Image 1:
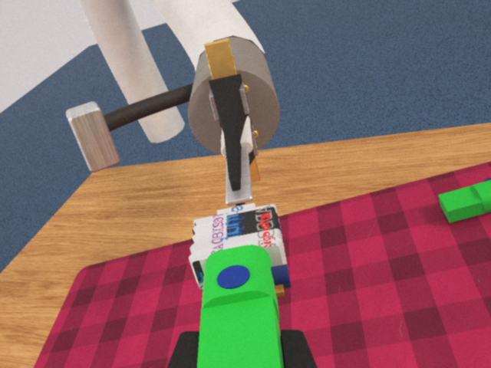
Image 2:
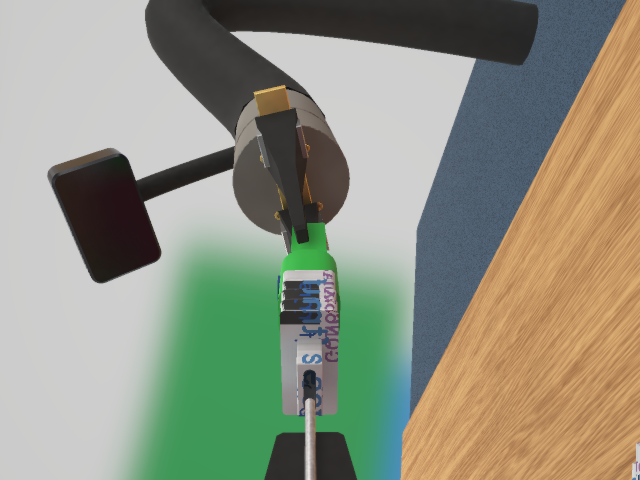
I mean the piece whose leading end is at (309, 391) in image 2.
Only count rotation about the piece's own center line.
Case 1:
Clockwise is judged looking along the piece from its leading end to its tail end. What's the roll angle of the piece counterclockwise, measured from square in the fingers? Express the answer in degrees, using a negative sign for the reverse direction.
-12

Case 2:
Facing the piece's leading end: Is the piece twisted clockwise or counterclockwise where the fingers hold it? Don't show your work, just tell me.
clockwise

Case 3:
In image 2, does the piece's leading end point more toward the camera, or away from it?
toward

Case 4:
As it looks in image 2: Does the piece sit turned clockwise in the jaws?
yes
